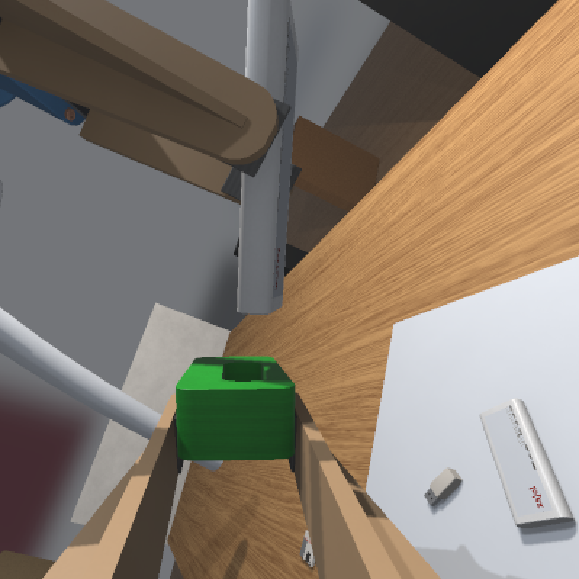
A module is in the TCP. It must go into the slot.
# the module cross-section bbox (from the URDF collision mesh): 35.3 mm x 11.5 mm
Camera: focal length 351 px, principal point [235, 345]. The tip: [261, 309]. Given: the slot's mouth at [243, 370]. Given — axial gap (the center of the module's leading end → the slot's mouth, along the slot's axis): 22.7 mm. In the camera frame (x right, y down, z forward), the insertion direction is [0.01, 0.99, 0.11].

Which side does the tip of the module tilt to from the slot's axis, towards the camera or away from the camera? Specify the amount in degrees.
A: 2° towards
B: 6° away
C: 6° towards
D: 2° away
B
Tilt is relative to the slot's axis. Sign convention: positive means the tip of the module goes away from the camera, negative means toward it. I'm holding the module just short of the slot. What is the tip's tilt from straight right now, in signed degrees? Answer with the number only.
6
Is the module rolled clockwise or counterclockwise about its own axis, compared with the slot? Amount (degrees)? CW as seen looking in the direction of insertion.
16° clockwise
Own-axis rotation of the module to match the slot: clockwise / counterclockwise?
counterclockwise
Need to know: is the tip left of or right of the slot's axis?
right
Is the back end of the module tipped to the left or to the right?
right
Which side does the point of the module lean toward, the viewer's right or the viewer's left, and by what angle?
The viewer's left, 3°
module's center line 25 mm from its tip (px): [265, 238]
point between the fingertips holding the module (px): [281, 172]
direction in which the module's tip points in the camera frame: [-0.04, 0.98, 0.21]
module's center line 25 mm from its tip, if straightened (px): [261, 239]
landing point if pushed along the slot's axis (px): [261, 370]
